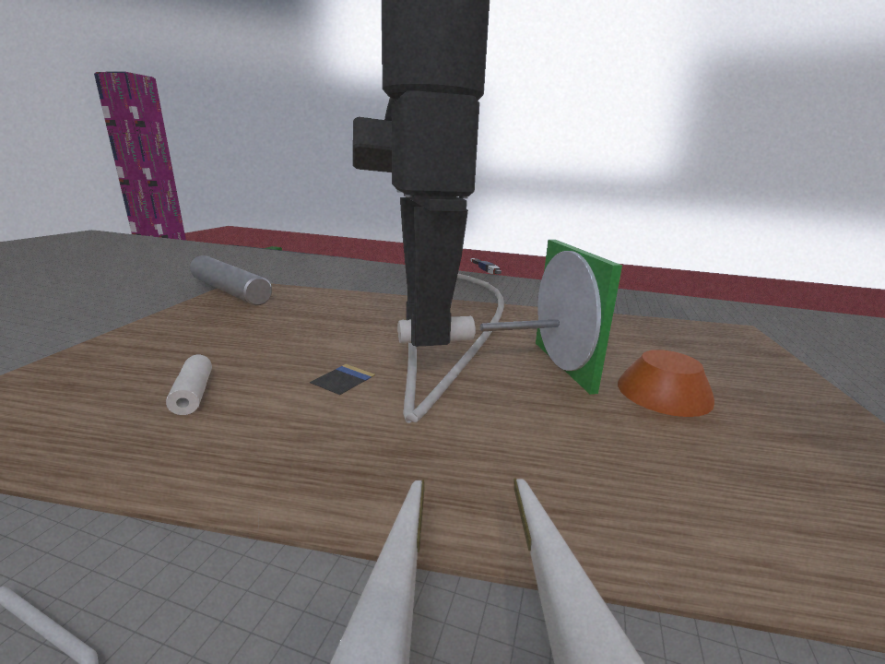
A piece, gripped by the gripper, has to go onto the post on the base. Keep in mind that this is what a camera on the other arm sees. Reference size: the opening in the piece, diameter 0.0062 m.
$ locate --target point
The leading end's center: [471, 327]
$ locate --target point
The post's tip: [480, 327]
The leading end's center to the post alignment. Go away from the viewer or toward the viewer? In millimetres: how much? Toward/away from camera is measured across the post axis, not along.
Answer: Hard to tell from this view: somewhere between 0.0 mm and 9.0 mm away. I'd look again from closer, or from another side.
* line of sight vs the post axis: 72°
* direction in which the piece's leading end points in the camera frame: [0.97, -0.06, 0.24]
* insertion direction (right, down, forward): [0.97, -0.06, 0.24]
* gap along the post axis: 7.1 mm
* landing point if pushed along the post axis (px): [481, 327]
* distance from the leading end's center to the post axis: 2.7 mm
